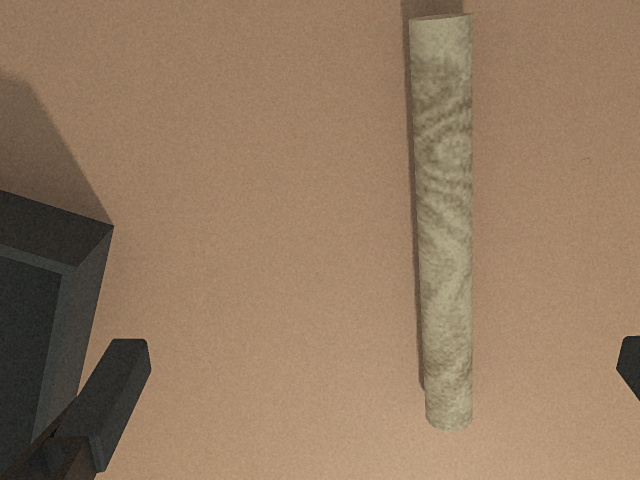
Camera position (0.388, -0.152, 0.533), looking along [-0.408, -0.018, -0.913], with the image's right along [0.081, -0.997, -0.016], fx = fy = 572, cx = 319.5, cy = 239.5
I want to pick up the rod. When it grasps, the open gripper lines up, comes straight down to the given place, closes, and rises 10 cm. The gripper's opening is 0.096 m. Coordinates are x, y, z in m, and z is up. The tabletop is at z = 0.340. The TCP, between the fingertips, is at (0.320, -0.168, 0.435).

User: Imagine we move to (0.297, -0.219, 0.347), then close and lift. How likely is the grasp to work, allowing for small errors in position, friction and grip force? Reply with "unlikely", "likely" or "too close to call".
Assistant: likely

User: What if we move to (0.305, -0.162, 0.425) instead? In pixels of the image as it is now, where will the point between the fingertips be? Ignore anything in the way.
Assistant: (345, 380)

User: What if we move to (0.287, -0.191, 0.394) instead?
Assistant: (433, 369)

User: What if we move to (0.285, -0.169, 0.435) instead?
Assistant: (365, 478)
